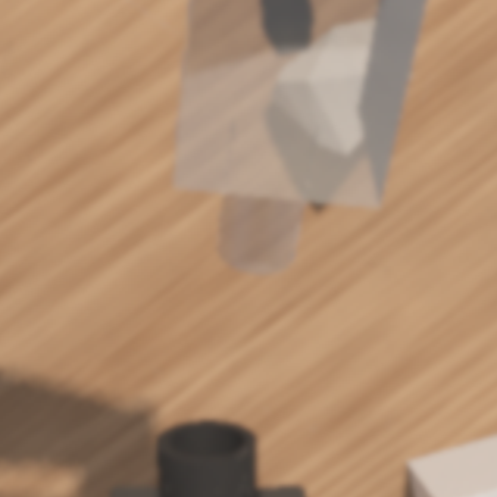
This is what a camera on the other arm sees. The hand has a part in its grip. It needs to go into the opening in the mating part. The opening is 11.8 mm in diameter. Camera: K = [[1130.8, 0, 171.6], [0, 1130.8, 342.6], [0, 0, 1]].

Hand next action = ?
Tilt the part's back end 7.2° left and 15.6° away from the camera, pivoting on its leading end. Move the part 7.2 mm left. Then slide it straight in.
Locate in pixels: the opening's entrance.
(207, 440)
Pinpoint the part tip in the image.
(254, 254)
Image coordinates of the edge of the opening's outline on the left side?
(169, 440)
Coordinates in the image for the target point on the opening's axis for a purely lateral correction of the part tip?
(205, 254)
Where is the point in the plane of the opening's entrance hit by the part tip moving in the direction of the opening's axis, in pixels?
(253, 439)
